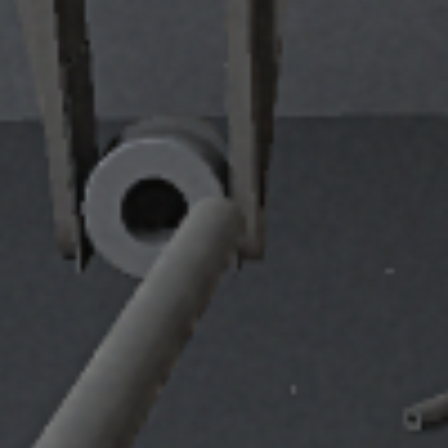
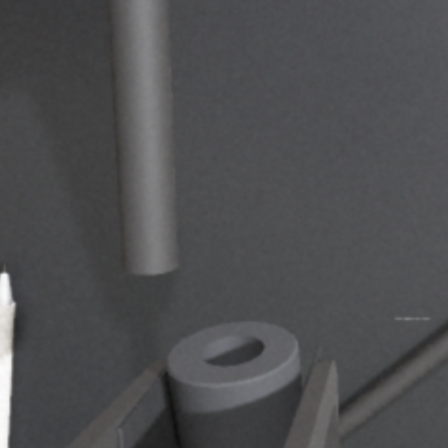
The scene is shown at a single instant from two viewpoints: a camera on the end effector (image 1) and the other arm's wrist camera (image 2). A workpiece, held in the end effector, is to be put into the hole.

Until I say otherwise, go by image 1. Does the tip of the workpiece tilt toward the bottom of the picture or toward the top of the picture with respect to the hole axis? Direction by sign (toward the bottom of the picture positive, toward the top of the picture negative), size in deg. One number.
-7
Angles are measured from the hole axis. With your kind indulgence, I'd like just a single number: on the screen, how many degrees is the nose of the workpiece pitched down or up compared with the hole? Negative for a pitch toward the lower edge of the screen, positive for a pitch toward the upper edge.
+7°
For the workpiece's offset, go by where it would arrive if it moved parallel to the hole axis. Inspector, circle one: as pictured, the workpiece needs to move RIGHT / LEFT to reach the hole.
Left
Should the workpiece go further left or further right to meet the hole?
left
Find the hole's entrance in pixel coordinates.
(154, 211)
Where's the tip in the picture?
(217, 224)
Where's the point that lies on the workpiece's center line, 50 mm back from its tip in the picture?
(138, 355)
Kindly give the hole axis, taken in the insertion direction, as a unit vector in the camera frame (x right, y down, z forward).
[0.02, -0.26, 0.97]
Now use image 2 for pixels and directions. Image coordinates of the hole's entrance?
(232, 350)
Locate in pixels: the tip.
(150, 267)
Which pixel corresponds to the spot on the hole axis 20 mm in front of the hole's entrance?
(216, 232)
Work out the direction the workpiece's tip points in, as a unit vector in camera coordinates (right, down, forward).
[-0.04, 0.96, 0.26]
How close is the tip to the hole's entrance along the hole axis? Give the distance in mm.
15.0 mm
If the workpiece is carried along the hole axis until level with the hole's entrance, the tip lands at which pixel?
(165, 353)
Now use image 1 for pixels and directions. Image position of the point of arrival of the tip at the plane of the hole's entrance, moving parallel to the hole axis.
(227, 207)
